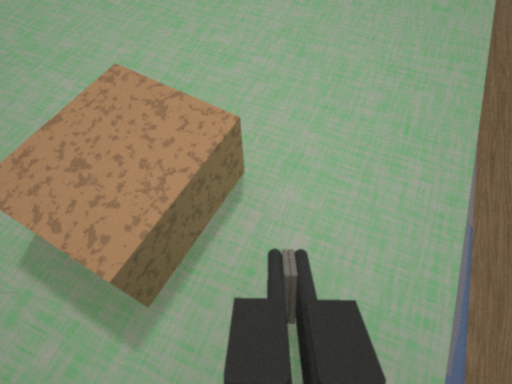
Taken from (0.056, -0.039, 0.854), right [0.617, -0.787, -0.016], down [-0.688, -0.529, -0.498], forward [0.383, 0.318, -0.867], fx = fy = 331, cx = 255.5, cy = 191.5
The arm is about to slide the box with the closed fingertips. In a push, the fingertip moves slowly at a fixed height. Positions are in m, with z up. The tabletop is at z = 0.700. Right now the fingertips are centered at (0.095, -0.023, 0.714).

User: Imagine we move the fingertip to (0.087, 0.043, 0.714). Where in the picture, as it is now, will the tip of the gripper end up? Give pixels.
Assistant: (164, 202)

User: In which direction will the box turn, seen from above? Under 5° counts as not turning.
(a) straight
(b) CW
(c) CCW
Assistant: a
